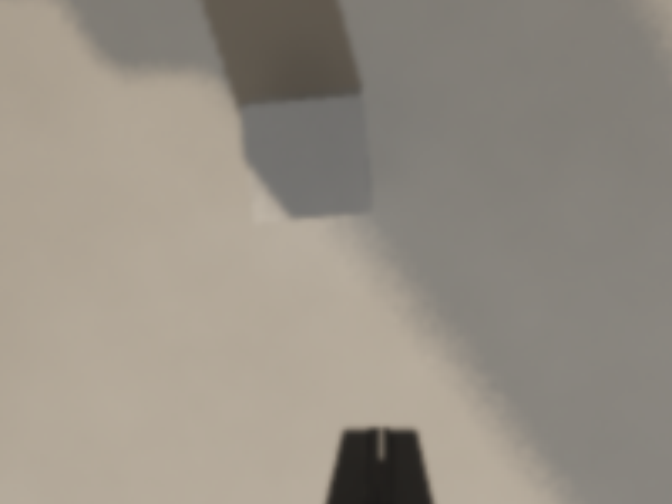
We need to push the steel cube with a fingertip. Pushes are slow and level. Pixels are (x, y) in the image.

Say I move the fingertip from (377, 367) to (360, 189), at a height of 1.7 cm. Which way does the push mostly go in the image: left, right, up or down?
up

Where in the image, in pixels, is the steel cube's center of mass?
(310, 151)

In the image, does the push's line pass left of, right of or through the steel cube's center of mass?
Right of it

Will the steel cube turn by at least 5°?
Yes
